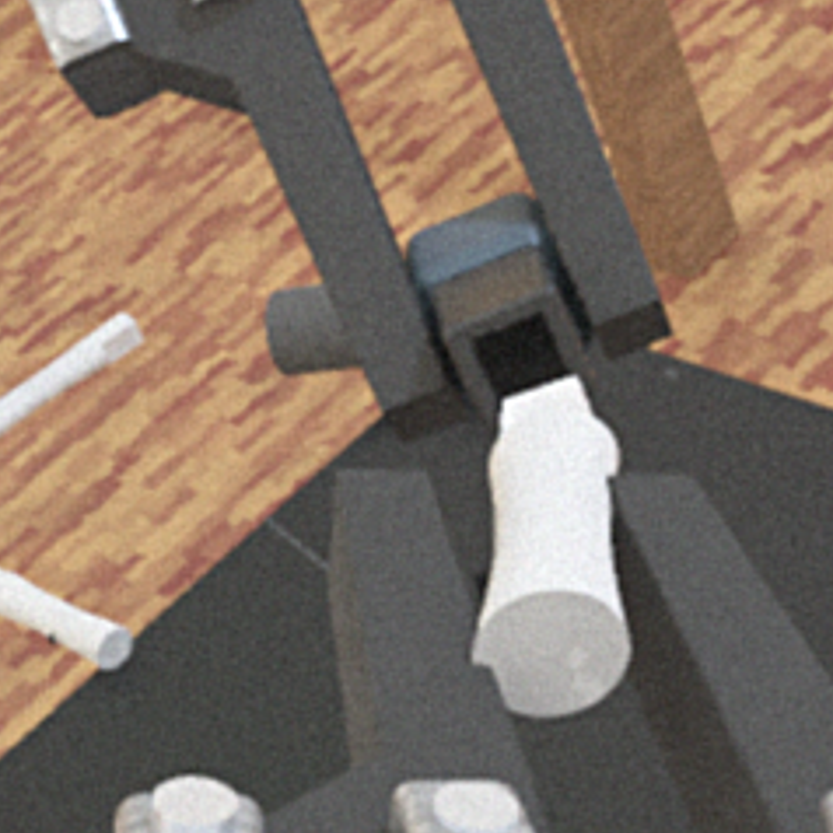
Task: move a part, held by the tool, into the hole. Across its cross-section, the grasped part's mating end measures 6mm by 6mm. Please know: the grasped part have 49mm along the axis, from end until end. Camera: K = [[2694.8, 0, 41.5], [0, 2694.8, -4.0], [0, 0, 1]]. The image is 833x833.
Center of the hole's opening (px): (520, 361)
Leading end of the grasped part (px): (554, 422)
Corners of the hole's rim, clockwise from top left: (468, 342), (542, 312), (572, 380), (499, 410)
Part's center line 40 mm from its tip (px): (551, 601)
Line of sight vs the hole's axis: 22.1°
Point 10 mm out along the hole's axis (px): (535, 405)
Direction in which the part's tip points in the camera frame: [0.19, -0.13, 0.97]
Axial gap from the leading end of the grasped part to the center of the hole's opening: 21 mm
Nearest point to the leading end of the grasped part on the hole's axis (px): (552, 457)
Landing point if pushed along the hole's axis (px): (521, 329)
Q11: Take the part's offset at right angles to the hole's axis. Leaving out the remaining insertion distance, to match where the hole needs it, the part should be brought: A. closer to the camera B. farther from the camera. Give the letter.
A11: B
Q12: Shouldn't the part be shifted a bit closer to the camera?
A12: No
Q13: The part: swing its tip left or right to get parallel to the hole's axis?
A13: Left
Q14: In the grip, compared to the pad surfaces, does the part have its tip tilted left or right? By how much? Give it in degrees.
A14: Right, 12.1°
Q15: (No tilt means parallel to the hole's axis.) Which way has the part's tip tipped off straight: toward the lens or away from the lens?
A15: Away from the lens, by 7.9°.
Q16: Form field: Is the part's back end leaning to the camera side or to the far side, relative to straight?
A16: The back end leans 7.9° to the camera side.
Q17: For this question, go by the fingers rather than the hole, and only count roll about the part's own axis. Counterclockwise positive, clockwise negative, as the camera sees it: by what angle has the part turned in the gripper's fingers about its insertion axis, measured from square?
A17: 24.5°
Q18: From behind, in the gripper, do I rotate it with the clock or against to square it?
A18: with
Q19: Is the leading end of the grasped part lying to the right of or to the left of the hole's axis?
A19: Right
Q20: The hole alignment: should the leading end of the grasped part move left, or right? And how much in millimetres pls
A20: Left, 1 mm
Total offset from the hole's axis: 3 mm
